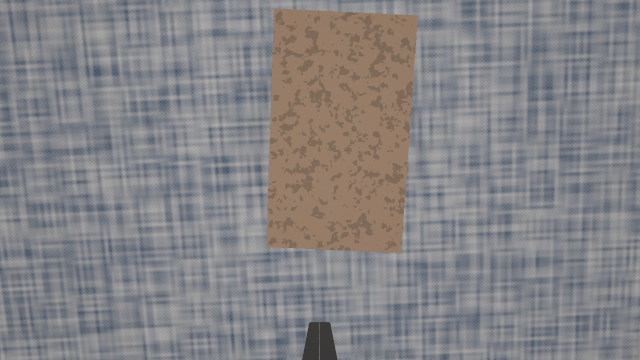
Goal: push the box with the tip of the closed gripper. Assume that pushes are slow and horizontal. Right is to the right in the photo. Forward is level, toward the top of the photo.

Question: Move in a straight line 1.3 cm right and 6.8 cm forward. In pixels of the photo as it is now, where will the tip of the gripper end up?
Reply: (352, 166)

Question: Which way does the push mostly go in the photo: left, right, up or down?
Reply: up

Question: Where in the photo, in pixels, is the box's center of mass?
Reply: (333, 140)

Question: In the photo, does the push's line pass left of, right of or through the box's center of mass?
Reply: Right of it

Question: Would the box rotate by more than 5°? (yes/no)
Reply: yes

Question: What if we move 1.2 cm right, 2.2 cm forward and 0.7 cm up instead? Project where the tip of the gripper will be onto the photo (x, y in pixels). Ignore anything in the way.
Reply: (349, 284)
